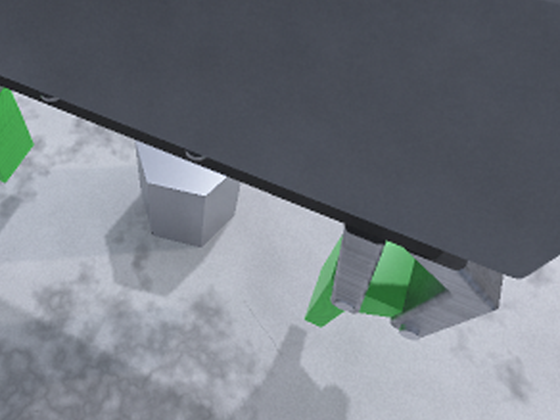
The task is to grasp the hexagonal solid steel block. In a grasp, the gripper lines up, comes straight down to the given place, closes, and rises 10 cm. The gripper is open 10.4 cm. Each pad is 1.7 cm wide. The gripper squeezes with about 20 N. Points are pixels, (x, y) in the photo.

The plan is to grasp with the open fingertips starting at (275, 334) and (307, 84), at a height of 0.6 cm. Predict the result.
The fingers miss it, and close on air.
